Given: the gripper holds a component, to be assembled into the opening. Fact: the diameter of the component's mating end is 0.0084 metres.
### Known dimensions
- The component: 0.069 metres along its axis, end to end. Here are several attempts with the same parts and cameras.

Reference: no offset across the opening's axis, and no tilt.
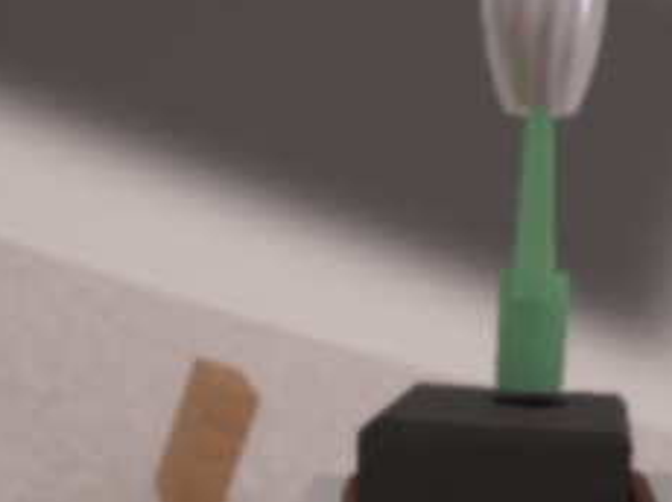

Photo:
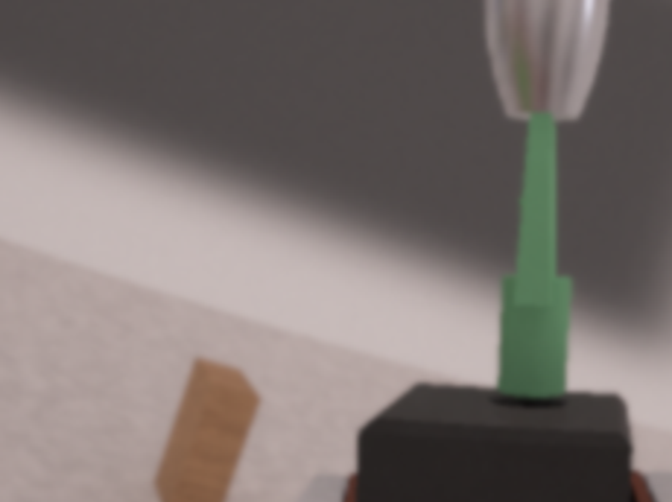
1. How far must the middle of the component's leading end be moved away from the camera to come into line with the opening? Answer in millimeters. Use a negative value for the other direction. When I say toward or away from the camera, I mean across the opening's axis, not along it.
0.2
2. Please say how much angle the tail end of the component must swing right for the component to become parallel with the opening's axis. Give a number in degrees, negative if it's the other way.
0
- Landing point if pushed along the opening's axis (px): (530, 401)

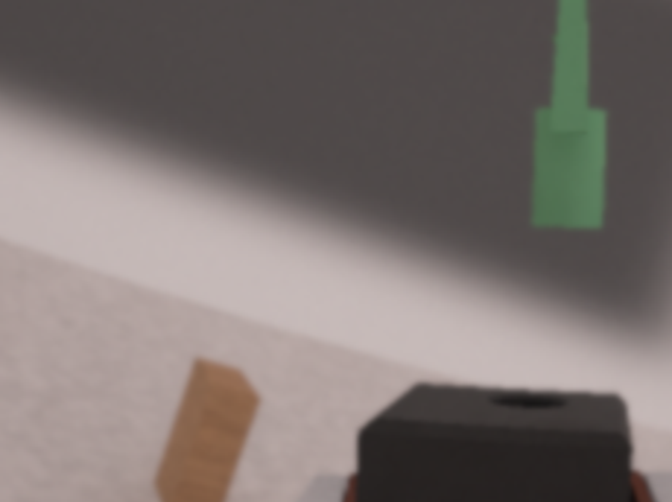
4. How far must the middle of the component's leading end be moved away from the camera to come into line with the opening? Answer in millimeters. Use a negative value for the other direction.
0.5
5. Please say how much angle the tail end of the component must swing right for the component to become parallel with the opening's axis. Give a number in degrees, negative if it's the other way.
0
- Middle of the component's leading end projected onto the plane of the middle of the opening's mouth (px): (559, 402)

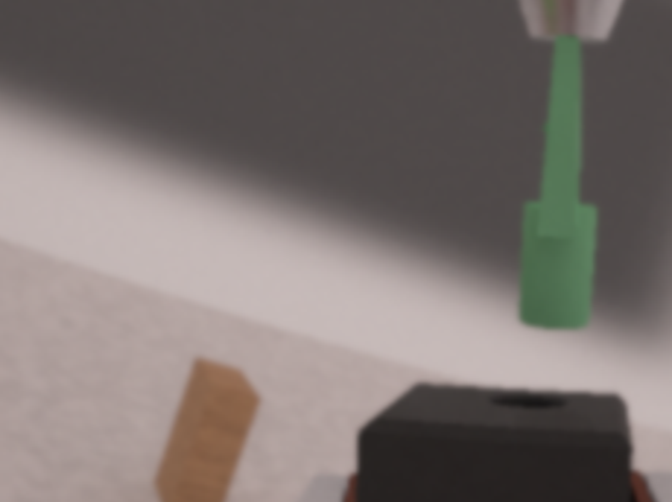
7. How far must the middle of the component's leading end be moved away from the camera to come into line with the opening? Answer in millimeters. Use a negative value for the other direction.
2.6
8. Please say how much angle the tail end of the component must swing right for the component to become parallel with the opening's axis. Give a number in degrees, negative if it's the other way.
-1
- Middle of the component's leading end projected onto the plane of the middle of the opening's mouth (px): (549, 405)

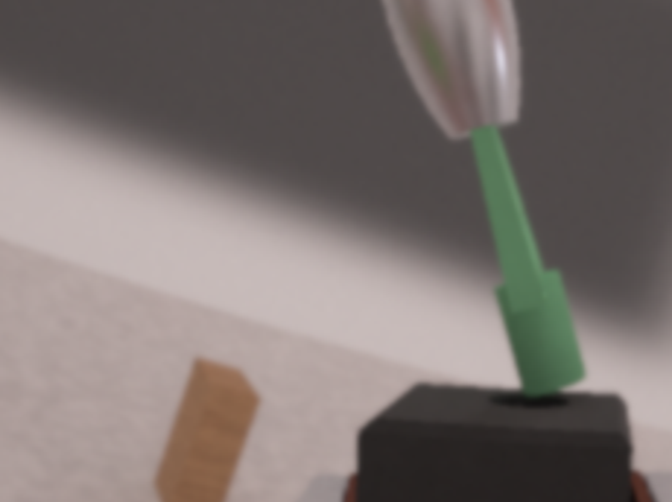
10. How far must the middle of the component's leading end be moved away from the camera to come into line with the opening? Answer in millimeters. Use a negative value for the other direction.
-4.1
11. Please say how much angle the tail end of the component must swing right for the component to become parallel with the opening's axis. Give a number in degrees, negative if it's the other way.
18
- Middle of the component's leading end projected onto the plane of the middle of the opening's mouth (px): (554, 396)

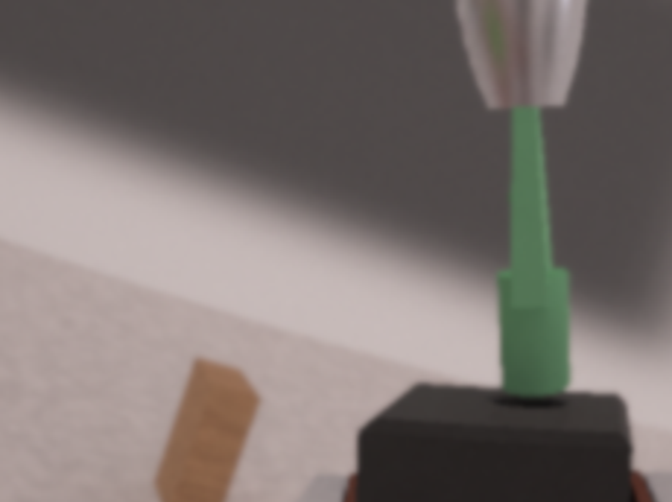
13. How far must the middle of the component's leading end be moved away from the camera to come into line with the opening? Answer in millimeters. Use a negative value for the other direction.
1.2
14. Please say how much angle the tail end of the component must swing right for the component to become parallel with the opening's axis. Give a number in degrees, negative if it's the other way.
4
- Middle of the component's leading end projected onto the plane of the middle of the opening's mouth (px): (535, 402)

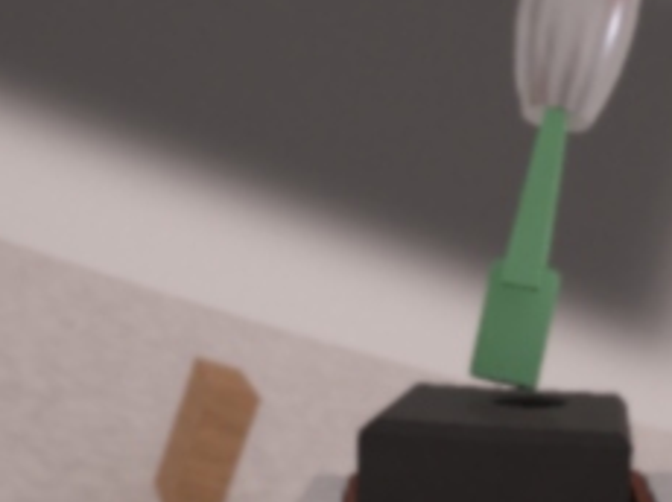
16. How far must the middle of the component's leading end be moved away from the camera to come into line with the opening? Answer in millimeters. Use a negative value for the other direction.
3.7
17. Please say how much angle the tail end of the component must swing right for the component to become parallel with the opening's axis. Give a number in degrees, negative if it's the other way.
-9
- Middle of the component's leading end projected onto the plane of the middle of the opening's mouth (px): (501, 404)

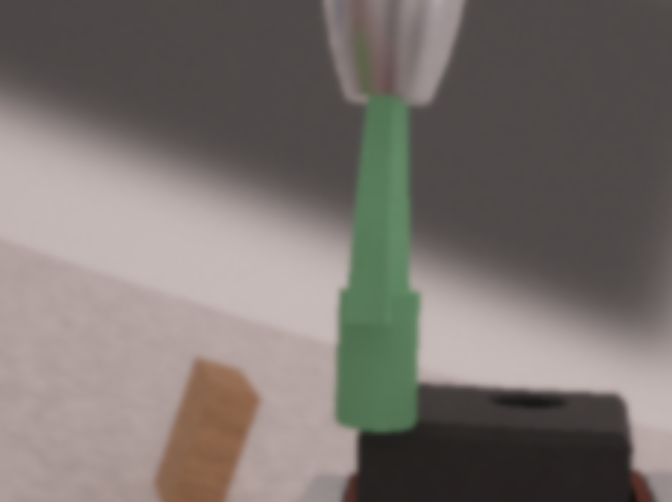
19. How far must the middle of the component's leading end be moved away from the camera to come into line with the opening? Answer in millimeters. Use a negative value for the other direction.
18.2
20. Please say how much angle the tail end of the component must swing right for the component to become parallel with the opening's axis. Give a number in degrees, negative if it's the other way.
0
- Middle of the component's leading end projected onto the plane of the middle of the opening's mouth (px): (374, 424)
